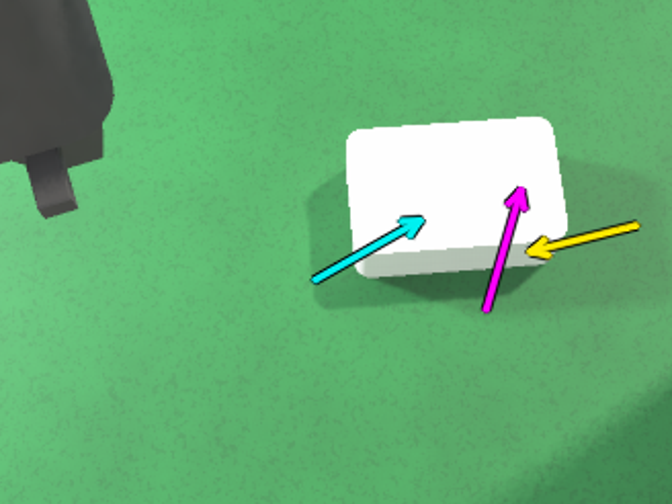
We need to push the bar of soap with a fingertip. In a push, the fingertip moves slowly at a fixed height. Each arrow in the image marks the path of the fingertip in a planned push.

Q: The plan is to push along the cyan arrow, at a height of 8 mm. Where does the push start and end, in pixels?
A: From (315, 280) to (420, 220)

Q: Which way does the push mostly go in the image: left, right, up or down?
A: right

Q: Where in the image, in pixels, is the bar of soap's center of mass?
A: (452, 198)

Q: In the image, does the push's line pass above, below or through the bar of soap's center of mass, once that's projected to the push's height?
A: Through it

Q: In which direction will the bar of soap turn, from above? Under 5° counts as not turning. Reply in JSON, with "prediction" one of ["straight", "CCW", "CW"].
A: {"prediction": "straight"}
